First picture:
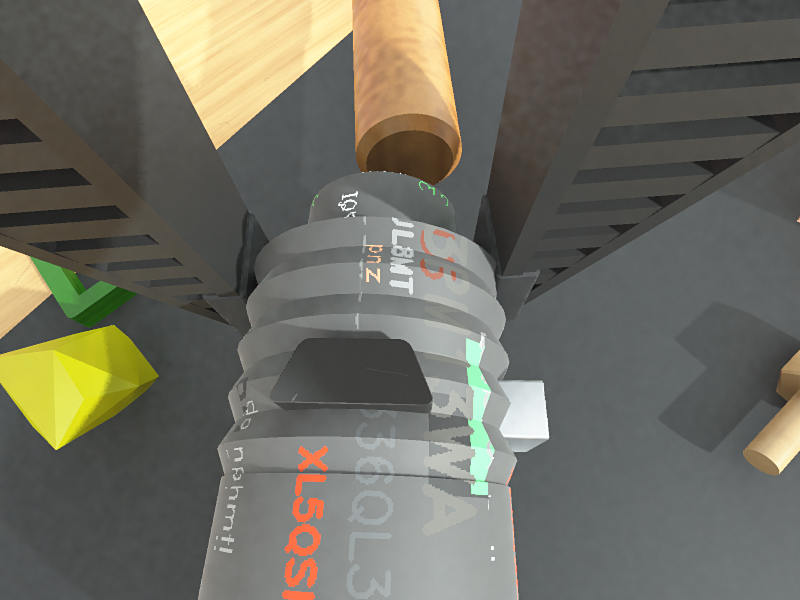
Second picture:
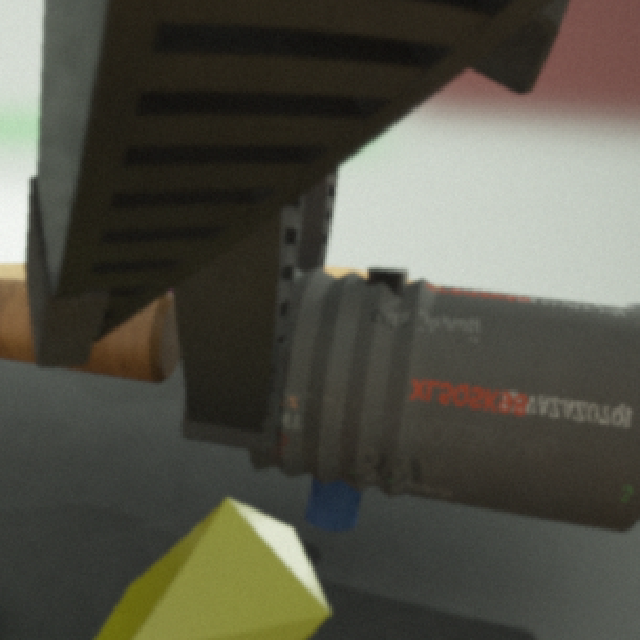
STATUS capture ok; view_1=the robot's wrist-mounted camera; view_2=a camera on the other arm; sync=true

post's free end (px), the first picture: (409, 164)
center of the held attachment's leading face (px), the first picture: (383, 220)
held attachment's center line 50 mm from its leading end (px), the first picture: (366, 503)
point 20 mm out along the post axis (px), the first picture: (417, 248)
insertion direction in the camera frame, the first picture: [-0.06, -0.90, 0.43]
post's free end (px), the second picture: (172, 339)
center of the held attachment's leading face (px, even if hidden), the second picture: (213, 359)
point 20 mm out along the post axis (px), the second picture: (256, 350)
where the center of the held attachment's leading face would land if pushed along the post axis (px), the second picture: (163, 352)
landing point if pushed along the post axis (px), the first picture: (380, 173)
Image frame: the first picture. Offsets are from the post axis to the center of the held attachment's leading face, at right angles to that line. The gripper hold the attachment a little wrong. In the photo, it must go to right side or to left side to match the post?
Right side
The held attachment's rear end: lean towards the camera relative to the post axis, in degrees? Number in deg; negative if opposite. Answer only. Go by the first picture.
1
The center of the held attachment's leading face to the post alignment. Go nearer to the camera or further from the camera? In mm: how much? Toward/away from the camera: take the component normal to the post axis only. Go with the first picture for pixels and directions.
nearer, 2.2 mm
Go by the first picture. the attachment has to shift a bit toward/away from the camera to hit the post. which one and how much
toward, 2.2 mm
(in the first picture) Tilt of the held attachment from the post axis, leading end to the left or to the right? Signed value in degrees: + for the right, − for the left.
5
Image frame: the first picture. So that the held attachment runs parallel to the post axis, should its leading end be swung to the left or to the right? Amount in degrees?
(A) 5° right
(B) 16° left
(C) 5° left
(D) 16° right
C
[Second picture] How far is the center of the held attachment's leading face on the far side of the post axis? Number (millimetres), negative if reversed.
-5.5
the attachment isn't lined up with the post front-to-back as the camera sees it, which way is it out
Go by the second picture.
forward, toward the camera
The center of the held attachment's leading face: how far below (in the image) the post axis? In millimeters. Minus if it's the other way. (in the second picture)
3.2
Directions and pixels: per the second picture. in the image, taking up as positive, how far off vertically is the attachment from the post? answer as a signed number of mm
-3.2 mm
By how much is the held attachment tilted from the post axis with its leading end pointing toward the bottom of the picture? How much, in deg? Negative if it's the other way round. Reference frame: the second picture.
0
